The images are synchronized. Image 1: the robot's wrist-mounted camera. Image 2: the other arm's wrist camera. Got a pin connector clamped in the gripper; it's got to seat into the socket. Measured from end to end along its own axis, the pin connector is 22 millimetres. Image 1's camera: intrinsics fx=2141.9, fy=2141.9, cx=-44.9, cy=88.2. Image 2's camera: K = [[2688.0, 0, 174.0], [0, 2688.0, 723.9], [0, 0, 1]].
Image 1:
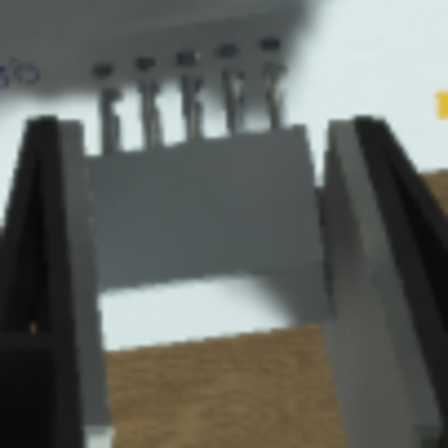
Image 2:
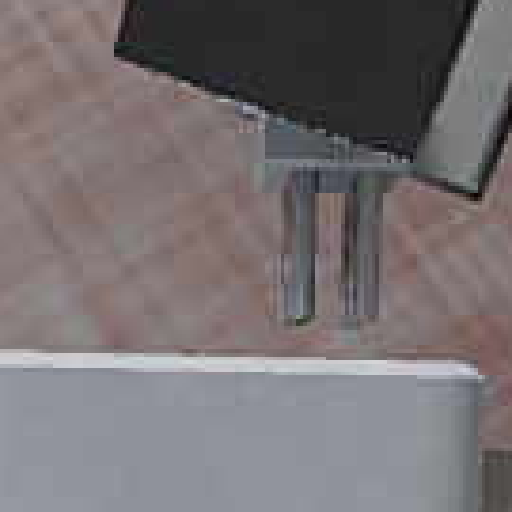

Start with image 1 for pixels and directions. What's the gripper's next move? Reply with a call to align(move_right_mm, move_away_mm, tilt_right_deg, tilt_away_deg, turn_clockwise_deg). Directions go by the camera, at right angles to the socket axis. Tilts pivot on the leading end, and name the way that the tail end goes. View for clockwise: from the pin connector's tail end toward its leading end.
align(0.0, 0.1, 0, 0, 0)

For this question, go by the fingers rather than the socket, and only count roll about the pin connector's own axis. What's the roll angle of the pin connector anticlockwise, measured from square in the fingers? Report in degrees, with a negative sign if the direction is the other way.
14

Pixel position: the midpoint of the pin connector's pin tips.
[191, 93]

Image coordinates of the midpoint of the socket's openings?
[189, 72]

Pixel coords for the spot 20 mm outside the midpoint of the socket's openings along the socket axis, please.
[207, 265]

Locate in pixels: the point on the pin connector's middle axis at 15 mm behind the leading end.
[204, 238]

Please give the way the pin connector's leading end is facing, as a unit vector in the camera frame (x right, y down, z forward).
[0.00, -0.77, 0.64]

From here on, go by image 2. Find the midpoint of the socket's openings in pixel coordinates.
[323, 366]

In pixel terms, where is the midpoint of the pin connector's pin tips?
[326, 323]

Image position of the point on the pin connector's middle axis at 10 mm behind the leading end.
[332, 144]

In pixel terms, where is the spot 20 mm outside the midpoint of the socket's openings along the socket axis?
[334, 5]

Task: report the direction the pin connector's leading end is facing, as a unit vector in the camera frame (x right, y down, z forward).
[-0.02, 0.99, 0.12]

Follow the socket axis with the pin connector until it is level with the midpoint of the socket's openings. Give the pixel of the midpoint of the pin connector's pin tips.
[325, 366]

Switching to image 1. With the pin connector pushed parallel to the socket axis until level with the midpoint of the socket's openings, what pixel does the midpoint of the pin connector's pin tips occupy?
[189, 71]
